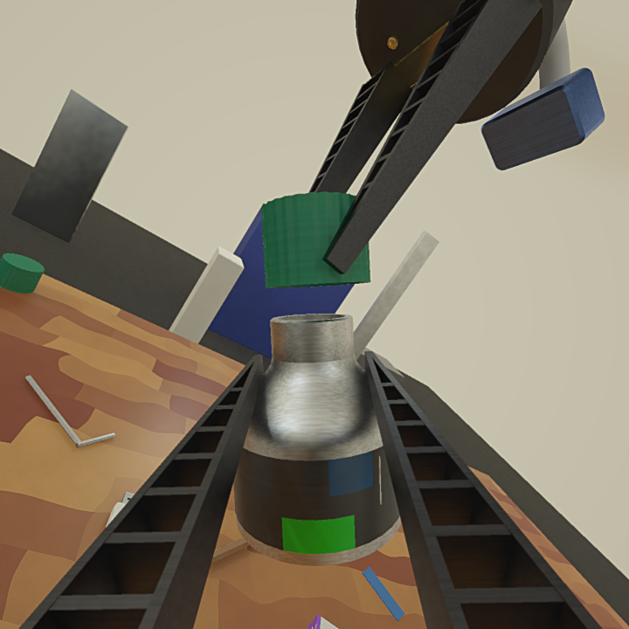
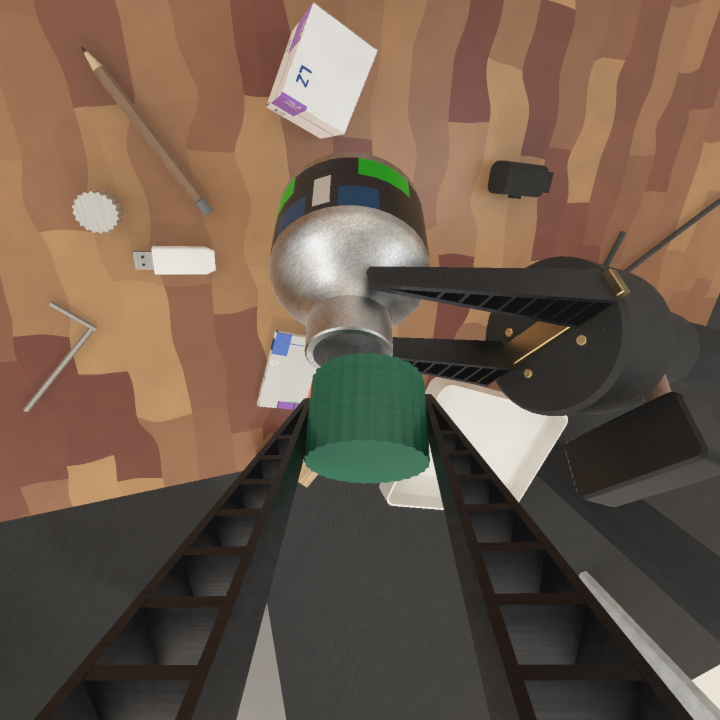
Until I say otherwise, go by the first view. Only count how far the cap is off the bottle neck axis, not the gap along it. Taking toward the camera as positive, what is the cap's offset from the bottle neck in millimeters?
5.9 mm

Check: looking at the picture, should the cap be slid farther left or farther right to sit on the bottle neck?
Farther left
